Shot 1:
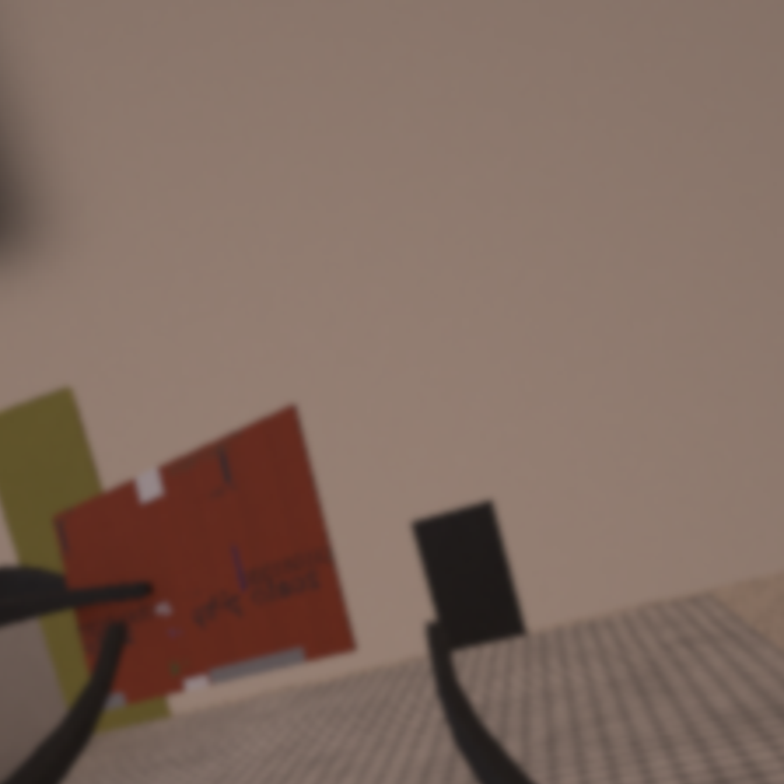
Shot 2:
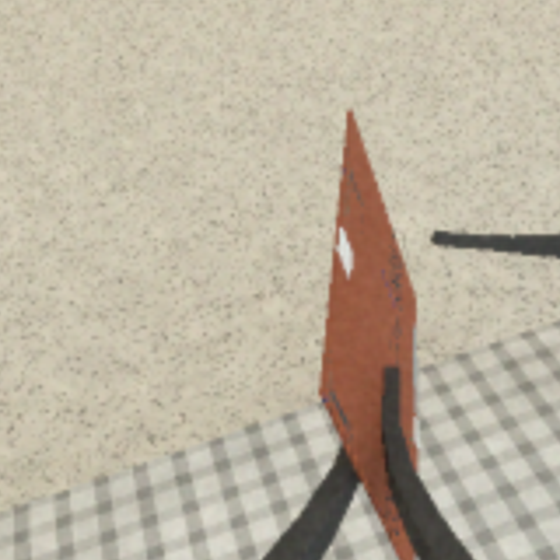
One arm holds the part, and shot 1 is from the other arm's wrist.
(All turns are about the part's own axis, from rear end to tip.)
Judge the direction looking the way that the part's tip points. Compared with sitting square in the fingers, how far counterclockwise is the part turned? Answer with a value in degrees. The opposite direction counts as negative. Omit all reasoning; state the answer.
15
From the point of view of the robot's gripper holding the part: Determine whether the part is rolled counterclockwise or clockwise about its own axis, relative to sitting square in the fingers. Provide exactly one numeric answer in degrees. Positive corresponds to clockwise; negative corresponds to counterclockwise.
-15
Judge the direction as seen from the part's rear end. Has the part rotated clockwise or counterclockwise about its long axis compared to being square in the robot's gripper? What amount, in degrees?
15° counterclockwise
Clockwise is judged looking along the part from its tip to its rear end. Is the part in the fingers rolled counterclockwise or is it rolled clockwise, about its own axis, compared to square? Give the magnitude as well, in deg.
15° clockwise
